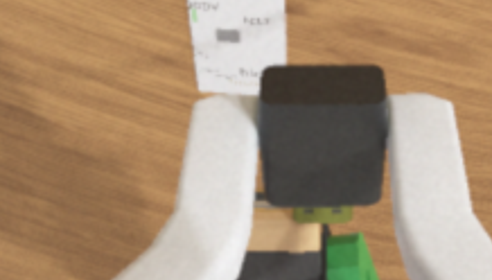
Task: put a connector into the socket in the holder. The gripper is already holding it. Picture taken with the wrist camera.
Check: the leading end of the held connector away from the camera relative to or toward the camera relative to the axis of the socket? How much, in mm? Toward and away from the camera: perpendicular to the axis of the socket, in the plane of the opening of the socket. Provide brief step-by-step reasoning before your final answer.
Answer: Tip at (322, 216), socket at (269, 200)
Gap along the axis ≈ 0.9 mm
Pushed straight in, it lands at (322, 220)
Its miss has a component of 24.7 px toward the camera
Scale that way ≈ 5.69 px/mm
Offset = 24.7 / 5.69 = 4.3 mm
Answer: toward, 4.3 mm
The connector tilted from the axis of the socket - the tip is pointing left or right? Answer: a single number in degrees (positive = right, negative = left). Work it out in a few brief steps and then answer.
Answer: Tip at (322, 216)
20 mm back along its center line: (322, 123)
If it were straight, that would be at (317, 124)
The difference has a component of 4.9 px right
At about 8.54 px/mm, that's 4.9 / 8.54 = 0.6 mm
Its back end leans asin(0.6 / 20) = 2° that way, so its tip points left
Answer: -2
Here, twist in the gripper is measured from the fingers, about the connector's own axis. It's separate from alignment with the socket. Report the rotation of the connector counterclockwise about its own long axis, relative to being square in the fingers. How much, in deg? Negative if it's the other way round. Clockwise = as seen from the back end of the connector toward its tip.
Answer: 1
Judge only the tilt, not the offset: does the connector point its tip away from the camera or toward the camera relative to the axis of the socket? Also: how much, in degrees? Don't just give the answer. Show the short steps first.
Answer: If it were straight, the connector would be seen about 34° from end-on
It's seen about 34° from end-on
Its back end leans 34 - 34 = 0°
Answer: 0°
